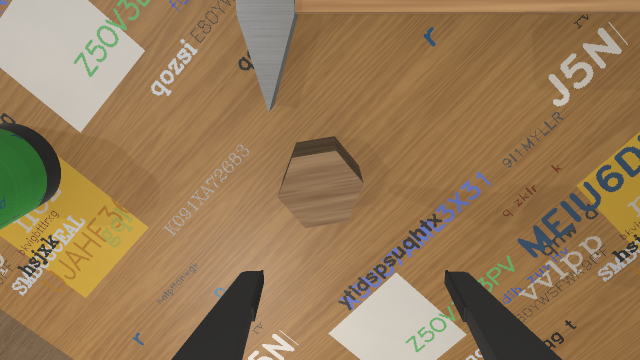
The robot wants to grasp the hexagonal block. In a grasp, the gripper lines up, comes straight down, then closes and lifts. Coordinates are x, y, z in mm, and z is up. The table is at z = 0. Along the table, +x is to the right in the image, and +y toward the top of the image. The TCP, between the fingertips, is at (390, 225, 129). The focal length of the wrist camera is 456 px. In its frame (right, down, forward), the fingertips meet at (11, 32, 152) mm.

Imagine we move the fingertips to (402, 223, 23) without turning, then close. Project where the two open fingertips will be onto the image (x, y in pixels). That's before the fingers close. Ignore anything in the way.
(308, 185) and (416, 185)

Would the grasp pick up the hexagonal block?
No
